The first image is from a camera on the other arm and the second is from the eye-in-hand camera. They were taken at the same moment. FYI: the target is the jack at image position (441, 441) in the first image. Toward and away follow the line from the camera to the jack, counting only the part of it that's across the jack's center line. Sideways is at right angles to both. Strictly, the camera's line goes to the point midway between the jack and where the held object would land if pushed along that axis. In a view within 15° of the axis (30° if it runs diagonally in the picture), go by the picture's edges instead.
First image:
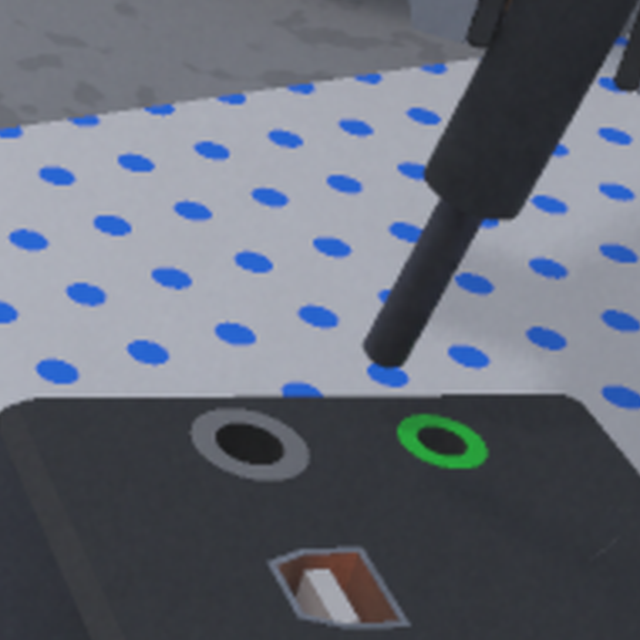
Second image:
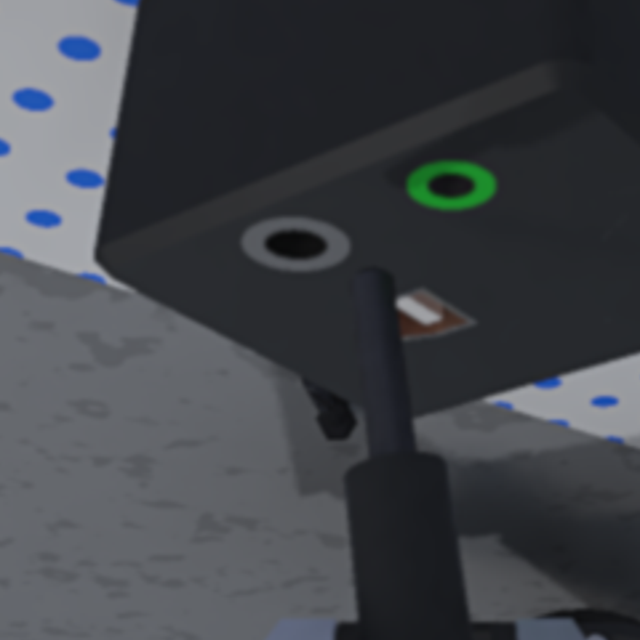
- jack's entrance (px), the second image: (451, 185)
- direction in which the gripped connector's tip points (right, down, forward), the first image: [-0.26, 0.77, 0.58]
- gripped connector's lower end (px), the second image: (370, 275)
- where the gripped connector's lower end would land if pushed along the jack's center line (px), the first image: (357, 428)
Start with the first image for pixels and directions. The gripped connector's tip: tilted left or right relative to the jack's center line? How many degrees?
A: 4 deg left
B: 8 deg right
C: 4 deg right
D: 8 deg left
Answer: D
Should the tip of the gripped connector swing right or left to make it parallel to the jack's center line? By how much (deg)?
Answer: right, 8 deg
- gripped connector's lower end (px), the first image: (381, 358)
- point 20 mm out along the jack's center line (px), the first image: (510, 251)
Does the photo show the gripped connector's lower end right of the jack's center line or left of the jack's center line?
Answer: left
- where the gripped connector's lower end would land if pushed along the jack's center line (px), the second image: (373, 200)
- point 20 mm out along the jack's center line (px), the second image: (451, 395)
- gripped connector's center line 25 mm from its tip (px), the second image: (406, 559)
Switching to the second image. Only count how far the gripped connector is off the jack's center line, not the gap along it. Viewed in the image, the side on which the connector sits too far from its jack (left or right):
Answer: Left
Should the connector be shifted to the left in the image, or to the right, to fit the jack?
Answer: It should be shifted to the right.
